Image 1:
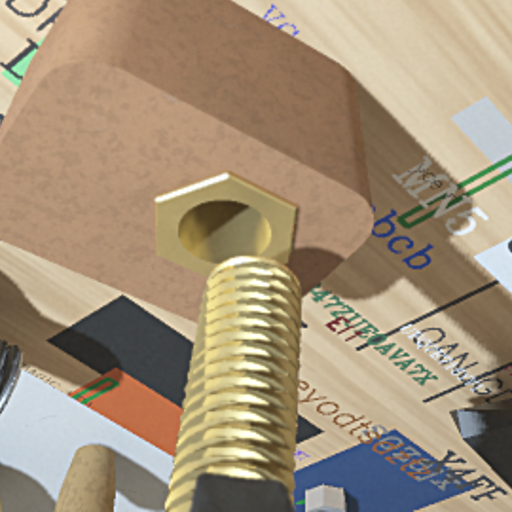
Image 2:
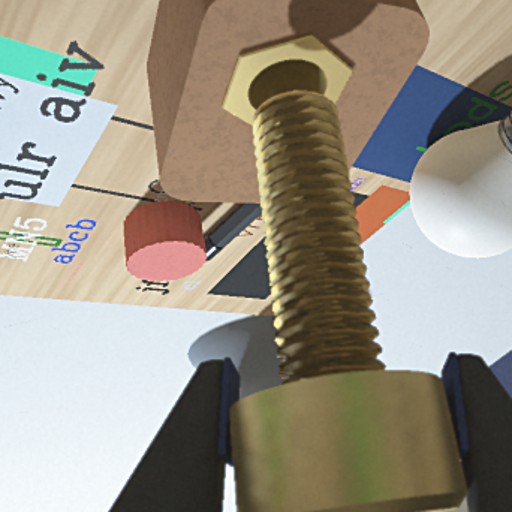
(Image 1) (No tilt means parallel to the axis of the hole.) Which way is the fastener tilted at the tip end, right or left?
Right

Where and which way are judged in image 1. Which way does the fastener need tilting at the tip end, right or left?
Left

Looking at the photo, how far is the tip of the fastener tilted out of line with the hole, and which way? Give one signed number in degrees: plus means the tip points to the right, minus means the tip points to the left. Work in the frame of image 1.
3°

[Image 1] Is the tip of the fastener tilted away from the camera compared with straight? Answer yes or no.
yes

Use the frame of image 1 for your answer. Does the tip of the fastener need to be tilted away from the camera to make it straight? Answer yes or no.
no

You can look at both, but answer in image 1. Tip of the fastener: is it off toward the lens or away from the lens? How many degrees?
Away from the lens, 6°

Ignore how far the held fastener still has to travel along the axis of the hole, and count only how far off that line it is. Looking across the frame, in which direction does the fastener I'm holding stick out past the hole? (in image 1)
To the right.

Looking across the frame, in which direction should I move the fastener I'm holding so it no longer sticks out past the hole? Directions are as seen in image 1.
To the left.
